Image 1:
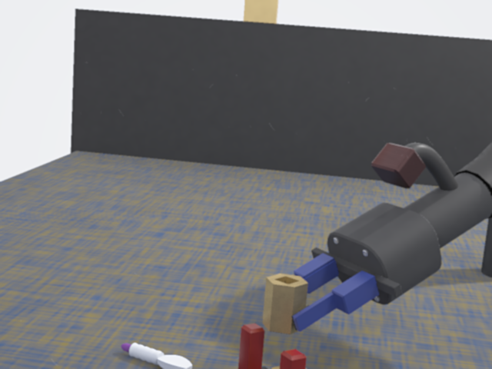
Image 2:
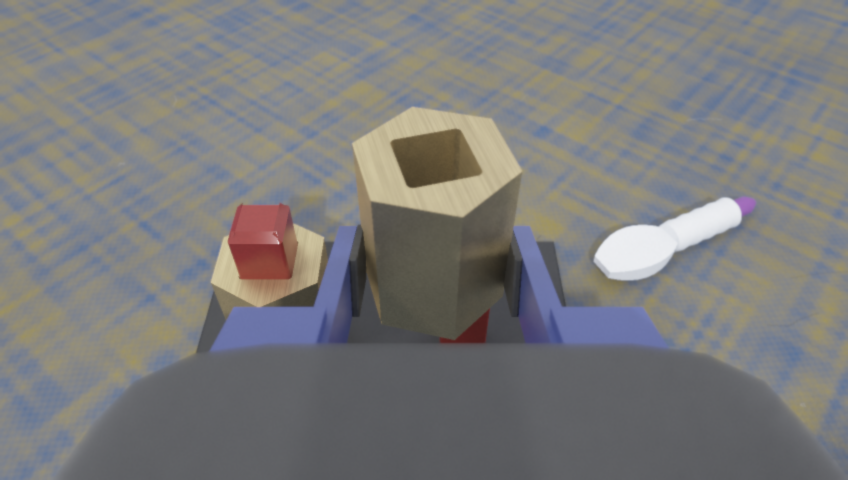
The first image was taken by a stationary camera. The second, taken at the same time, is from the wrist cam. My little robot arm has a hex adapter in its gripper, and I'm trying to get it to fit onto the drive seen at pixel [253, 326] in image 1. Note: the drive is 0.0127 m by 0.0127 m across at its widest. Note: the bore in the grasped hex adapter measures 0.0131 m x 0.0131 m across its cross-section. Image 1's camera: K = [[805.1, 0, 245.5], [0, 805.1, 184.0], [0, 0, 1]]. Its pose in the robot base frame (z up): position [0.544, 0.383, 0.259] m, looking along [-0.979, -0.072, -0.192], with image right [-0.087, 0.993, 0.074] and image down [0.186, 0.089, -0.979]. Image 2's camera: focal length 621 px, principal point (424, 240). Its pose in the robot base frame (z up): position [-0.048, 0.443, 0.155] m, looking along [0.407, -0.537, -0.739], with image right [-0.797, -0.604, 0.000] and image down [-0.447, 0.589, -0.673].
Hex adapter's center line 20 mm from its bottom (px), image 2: (434, 217)
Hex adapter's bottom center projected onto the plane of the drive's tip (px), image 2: (433, 283)
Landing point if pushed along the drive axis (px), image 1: (282, 326)
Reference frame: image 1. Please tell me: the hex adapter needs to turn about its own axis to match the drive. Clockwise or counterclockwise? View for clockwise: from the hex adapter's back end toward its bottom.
Clockwise
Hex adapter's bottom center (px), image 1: (282, 326)
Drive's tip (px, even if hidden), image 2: (470, 218)
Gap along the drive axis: 0.2 mm
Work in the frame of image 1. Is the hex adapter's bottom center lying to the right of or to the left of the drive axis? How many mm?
21.0 mm right
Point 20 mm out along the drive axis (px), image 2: (475, 151)
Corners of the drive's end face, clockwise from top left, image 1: (243, 324), (255, 322), (263, 327), (250, 329)
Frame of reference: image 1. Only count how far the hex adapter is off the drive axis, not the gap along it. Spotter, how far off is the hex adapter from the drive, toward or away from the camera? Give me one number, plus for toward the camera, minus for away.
-4.0 mm
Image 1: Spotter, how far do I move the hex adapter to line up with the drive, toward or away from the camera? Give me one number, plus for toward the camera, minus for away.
+4.0 mm
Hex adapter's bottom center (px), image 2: (433, 283)
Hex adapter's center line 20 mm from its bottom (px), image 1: (285, 299)
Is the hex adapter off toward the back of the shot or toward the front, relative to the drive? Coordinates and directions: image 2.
Toward the front
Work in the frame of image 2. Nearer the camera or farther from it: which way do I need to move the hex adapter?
Farther from it.
